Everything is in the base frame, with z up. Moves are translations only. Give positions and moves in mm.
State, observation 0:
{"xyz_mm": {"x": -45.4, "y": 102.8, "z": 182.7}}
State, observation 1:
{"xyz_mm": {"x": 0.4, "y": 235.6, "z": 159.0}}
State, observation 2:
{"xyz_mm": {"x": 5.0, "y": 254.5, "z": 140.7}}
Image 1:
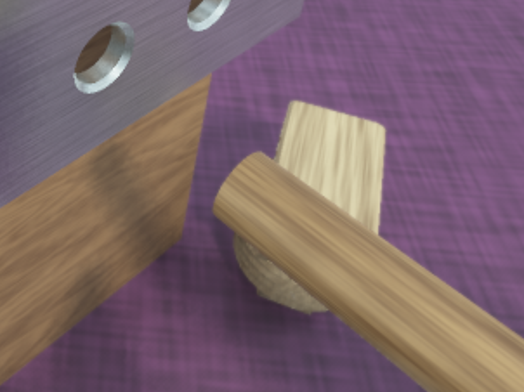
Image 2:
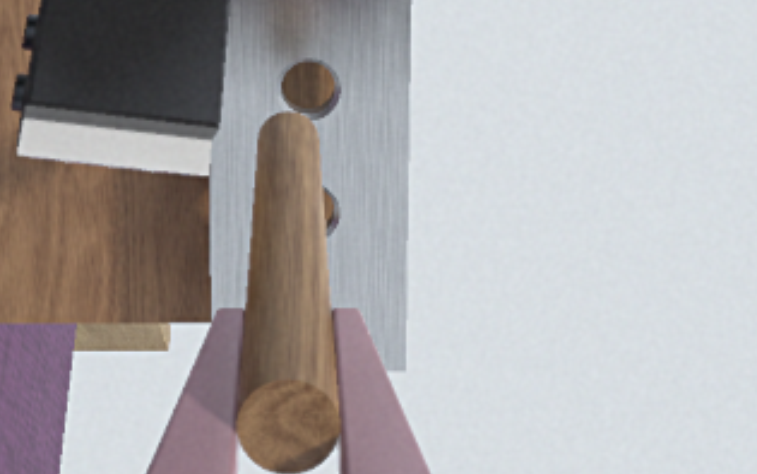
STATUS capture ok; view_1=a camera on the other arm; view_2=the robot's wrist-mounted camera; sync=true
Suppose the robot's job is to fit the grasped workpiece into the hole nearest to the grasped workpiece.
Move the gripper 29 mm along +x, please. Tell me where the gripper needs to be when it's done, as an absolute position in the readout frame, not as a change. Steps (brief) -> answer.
Now at {"x": 5.0, "y": 254.5, "z": 140.7}
Move by {"x": 29.0, "y": 0.0, "z": 0.0}
x: 5.0 + 29.0 = 34.0
y: 254.5 + 0.0 = 254.5
z: 140.7 + 0.0 = 140.7
Answer: {"x": 34.0, "y": 254.5, "z": 140.7}

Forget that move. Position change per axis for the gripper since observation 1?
{"x": 4.6, "y": 18.9, "z": -18.3}
